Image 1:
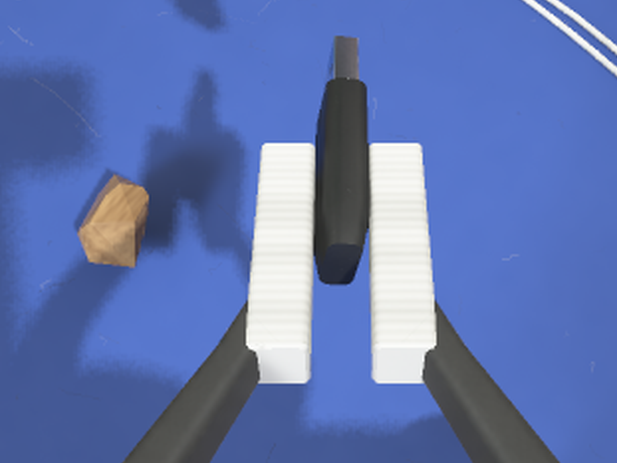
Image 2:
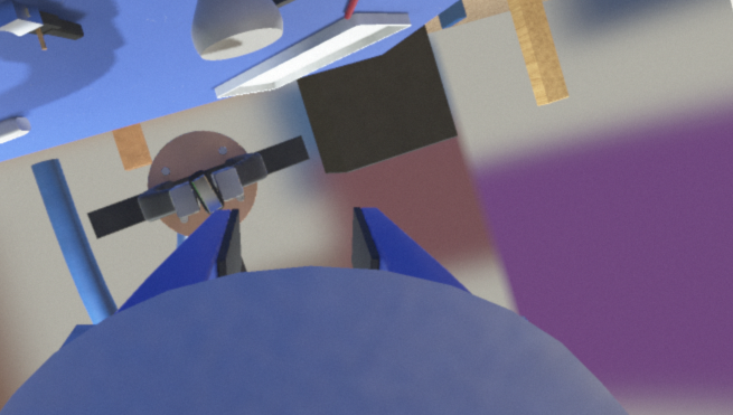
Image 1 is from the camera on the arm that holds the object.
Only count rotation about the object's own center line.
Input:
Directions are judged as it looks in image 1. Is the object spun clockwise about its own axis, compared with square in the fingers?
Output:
Yes
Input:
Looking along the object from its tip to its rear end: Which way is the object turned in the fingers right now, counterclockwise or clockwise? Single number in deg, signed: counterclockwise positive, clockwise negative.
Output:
10
